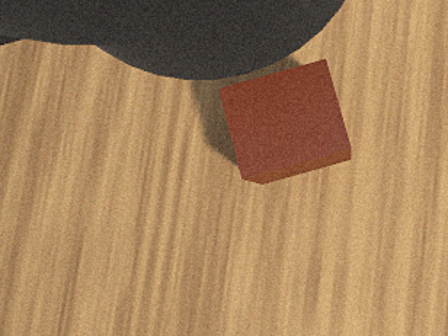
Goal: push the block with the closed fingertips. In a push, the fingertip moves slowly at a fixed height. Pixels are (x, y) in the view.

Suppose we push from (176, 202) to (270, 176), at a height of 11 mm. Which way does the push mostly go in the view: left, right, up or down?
right

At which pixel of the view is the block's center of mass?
(291, 127)

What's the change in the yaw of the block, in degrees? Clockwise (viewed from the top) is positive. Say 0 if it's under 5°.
-14
